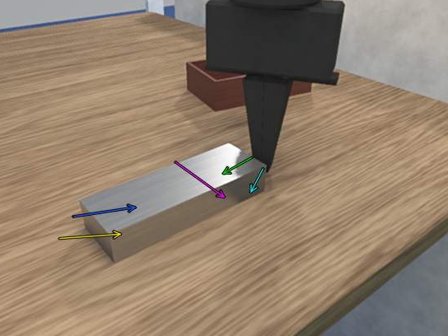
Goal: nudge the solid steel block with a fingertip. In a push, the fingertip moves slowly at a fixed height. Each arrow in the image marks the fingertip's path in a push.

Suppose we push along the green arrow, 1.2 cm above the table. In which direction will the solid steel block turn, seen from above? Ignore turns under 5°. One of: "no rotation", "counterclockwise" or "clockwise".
no rotation
